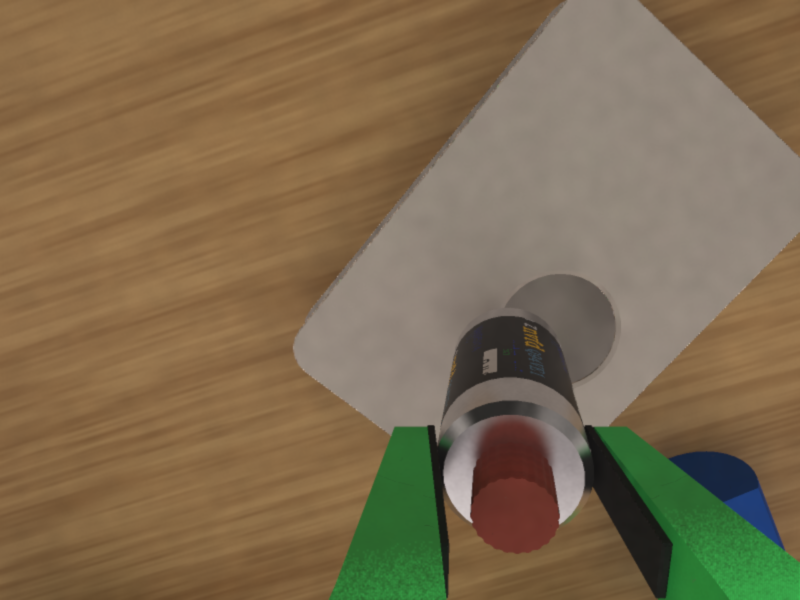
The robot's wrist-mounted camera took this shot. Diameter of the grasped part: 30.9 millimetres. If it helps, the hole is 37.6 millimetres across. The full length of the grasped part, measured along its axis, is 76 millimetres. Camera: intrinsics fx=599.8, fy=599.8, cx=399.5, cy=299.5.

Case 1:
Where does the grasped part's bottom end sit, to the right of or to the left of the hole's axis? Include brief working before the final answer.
Leading end at (507, 355), hole at (557, 332)
Gap along the axis ≈ 14.7 mm
Pushed straight in, it lands at (499, 340)
Its miss has a component of 57.2 px to the left
Scale that way ≈ 3.15 px/mm
Offset = 57.2 / 3.15 = 18.2 mm
So: left

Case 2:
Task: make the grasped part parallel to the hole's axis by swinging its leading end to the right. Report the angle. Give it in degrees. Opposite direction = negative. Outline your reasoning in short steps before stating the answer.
Leading end at (507, 355)
50 mm back along its center line: (511, 441)
If it were straight, that would be at (548, 435)
The difference has a component of 36.0 px to the left
At about 4.67 px/mm, that's 36.0 / 4.67 = 7.7 mm
Its back end leans asin(7.7 / 50) = 9° that way, so its leading end points to the right
So: -9

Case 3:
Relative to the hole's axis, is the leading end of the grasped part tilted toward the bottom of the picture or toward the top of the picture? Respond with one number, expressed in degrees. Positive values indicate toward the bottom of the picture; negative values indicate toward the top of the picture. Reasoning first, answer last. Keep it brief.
Leading end at (507, 355)
50 mm back along its center line: (511, 441)
If it were straight, that would be at (548, 435)
The difference has a component of 7.9 px toward the bottom of the picture
At about 4.26 px/mm, that's 7.9 / 4.26 = 1.9 mm
Its back end leans asin(1.9 / 50) = 2° that way, so its leading end points toward the top of the picture
So: -2

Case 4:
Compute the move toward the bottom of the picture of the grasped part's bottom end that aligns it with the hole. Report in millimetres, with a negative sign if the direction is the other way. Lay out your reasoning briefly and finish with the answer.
Leading end at (507, 355), hole at (557, 332)
Gap along the axis ≈ 14.7 mm
Pushed straight in, it lands at (499, 340)
Its miss has a component of 7.7 px toward the bottom of the picture
Scale that way ≈ 3.01 px/mm
Offset = 7.7 / 3.01 = 2.6 mm
So: -2.6
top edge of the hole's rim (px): (561, 274)
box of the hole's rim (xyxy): [498, 274, 616, 387]
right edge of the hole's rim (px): (616, 332)
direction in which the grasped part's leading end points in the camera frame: [0.15, -0.28, 0.95]
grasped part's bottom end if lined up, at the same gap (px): (570, 347)
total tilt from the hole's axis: 9 deg
